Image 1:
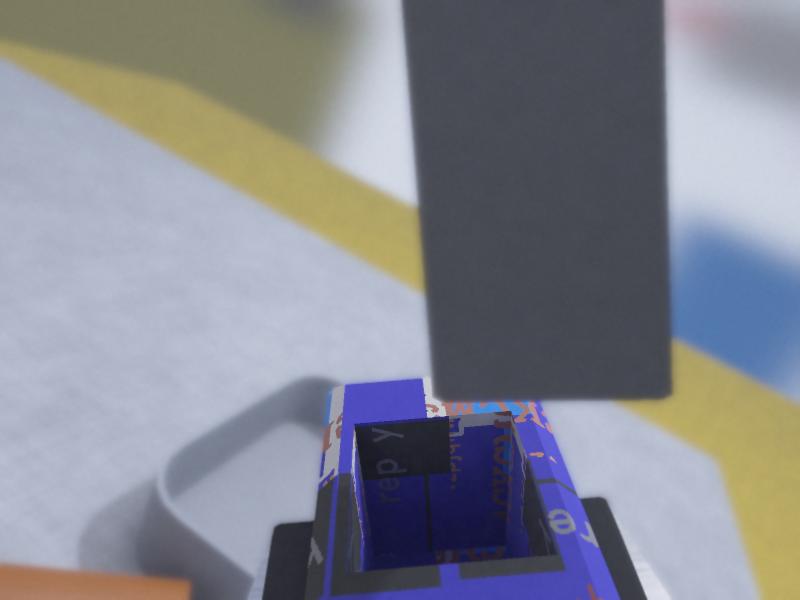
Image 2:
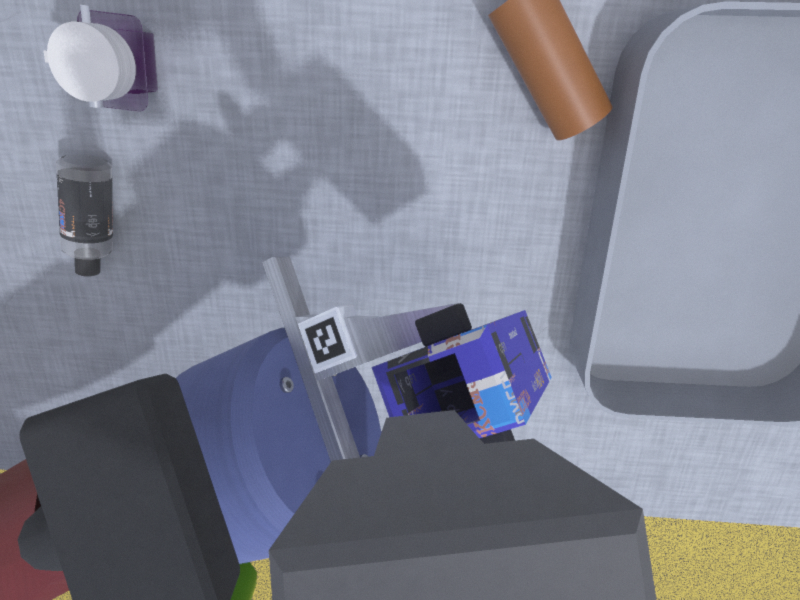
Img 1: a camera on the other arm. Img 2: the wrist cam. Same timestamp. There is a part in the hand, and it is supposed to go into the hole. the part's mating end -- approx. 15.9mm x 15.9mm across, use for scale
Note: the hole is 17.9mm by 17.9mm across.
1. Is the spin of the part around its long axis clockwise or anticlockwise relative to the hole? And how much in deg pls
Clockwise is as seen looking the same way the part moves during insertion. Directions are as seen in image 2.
clockwise, 14°
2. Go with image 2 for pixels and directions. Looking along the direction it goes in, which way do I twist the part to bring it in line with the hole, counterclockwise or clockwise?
Twist it 14° counterclockwise.
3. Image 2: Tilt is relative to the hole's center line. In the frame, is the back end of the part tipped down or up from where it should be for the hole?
up
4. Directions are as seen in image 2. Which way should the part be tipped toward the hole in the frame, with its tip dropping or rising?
rising
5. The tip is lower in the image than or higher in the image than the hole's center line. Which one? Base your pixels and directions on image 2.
lower
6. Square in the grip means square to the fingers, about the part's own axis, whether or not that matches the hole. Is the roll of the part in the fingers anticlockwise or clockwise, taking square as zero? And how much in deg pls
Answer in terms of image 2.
anticlockwise, 2°
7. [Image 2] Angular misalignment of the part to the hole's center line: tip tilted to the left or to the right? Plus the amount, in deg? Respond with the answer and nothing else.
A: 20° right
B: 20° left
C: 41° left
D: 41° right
B
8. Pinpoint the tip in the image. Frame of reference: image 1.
(544, 371)
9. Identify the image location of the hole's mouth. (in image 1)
(441, 479)
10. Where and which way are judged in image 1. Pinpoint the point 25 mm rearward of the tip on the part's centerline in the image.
(527, 56)
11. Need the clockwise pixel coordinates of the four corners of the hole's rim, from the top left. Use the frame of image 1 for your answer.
(354, 423), (511, 410), (557, 554), (346, 572)
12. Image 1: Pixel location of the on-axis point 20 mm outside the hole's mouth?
(432, 306)
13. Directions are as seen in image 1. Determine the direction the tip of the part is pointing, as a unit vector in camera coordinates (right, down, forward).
[0.09, 0.99, 0.13]
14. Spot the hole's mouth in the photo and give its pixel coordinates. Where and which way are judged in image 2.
(435, 397)
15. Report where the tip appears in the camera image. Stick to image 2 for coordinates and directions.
(423, 448)
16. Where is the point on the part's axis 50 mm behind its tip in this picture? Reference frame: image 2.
(435, 510)
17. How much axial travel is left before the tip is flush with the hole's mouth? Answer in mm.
14.0 mm
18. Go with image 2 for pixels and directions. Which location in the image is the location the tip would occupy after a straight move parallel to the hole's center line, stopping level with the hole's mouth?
(441, 432)
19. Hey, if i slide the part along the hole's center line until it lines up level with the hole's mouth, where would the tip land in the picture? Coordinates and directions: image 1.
(535, 487)
